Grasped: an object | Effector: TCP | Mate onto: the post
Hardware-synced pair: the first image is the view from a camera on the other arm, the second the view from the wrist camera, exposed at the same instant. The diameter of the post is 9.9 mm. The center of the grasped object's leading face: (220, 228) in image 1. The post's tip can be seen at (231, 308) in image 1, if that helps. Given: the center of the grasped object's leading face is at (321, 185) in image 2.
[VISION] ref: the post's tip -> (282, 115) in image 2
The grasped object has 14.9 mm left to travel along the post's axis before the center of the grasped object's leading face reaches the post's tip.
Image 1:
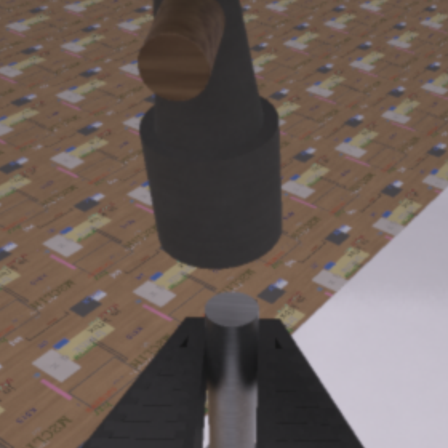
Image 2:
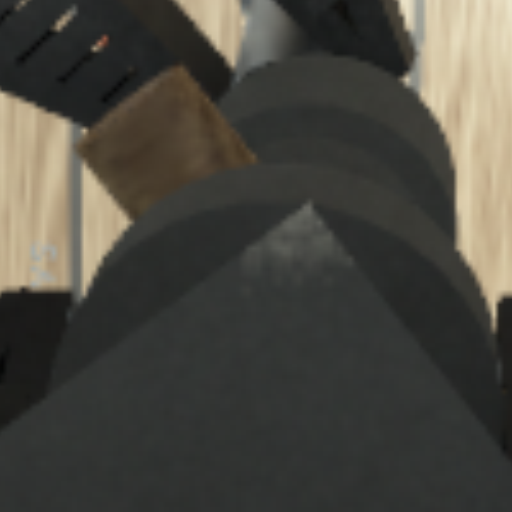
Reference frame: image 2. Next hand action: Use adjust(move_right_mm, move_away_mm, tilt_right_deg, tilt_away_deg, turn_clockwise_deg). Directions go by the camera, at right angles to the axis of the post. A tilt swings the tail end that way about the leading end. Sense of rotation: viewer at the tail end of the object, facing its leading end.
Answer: adjust(-4.1, -0.7, 1, 6, 0)
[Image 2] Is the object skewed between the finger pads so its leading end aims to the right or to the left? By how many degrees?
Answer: Right, 1°
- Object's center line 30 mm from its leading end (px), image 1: (203, 67)
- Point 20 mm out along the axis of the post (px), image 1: (231, 215)
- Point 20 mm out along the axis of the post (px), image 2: (269, 192)
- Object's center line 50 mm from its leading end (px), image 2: (286, 369)
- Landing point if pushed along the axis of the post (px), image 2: (327, 129)
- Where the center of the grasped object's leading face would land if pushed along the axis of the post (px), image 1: (221, 296)
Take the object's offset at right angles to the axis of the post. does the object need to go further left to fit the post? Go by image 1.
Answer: no
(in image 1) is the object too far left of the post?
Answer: yes
